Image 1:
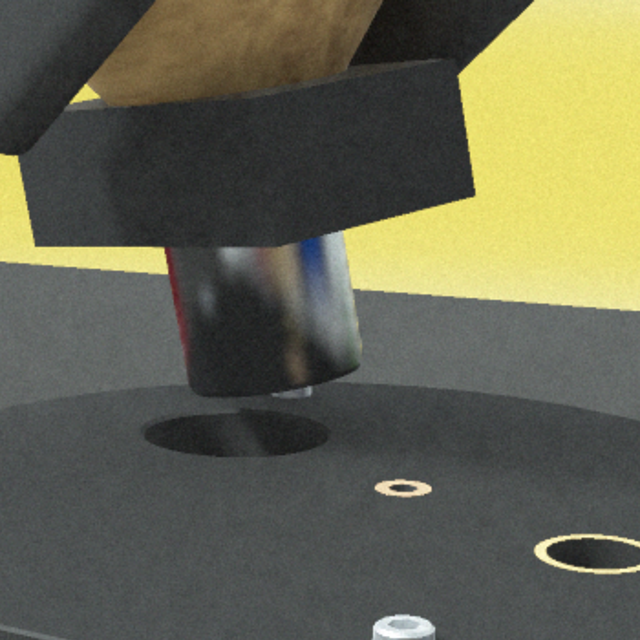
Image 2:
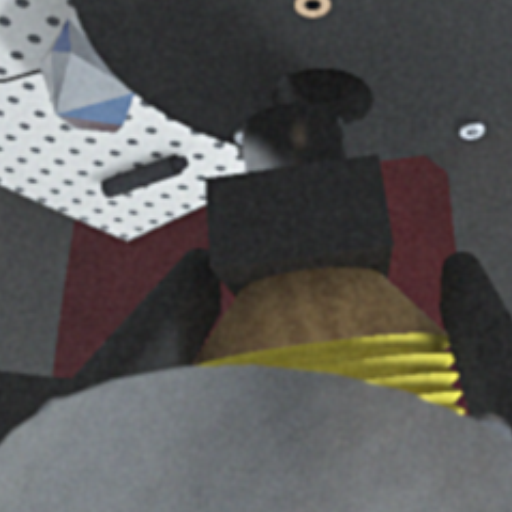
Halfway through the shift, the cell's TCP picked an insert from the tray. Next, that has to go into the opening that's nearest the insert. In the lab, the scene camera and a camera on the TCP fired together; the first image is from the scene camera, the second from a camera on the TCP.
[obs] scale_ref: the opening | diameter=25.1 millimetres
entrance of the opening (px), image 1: x=236, y=432
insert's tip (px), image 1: x=277, y=377
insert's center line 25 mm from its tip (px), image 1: x=247, y=200
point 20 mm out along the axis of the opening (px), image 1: x=238, y=289
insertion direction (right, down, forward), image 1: [-0.05, 0.96, 0.26]
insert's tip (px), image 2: x=291, y=125
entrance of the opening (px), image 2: x=321, y=101
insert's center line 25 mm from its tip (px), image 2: x=302, y=221
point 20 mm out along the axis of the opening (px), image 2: x=321, y=169
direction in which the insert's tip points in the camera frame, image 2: [-0.14, -0.92, 0.37]
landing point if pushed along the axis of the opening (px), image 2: x=292, y=103
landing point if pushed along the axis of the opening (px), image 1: x=276, y=423
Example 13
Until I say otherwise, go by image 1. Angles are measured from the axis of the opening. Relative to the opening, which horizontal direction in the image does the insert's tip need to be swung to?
Left
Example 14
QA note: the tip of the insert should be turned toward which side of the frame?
Left
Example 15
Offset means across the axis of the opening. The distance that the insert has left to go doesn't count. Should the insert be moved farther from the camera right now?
No
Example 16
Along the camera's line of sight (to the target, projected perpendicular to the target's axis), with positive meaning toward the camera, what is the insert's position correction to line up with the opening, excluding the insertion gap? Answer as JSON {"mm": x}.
{"mm": 4.9}
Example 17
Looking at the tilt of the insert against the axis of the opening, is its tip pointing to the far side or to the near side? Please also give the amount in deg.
near side, 3 deg
